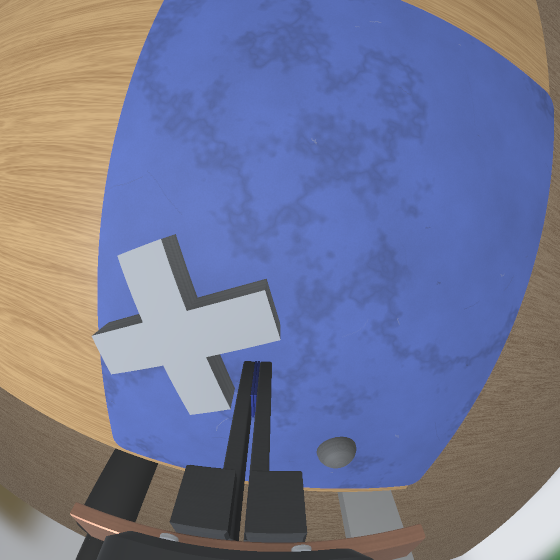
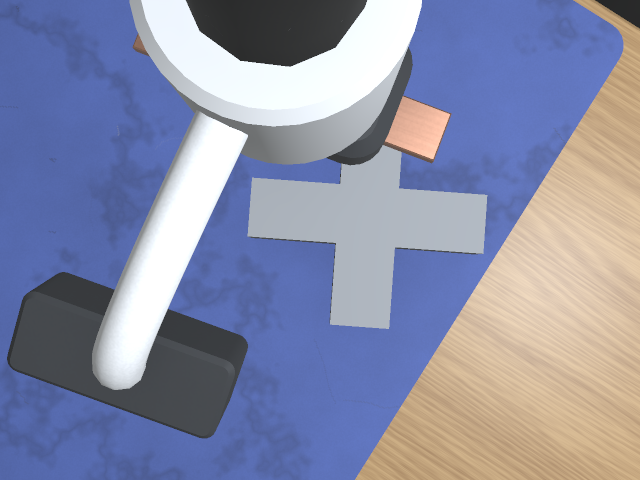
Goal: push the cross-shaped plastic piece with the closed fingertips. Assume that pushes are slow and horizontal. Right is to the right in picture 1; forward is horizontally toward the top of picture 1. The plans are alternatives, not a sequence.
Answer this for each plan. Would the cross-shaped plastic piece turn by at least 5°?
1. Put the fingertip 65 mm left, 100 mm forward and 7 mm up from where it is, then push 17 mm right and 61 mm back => No.
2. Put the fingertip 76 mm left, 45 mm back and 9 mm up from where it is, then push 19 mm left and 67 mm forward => Yes.
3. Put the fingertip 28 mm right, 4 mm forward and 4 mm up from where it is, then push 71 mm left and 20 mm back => Yes.
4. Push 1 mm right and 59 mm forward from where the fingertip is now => Yes.
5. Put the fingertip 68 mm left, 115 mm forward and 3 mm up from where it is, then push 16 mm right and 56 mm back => No.
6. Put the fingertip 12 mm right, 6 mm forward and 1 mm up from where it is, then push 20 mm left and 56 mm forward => Yes.
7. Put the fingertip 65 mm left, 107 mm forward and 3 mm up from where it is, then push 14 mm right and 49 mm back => No.
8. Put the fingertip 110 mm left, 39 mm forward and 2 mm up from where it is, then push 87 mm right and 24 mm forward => Yes.
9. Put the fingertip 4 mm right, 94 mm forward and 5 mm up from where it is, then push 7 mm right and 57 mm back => Yes.
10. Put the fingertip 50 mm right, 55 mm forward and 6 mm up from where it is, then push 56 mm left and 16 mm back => No.
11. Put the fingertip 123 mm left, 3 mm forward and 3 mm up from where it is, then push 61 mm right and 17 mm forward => No.
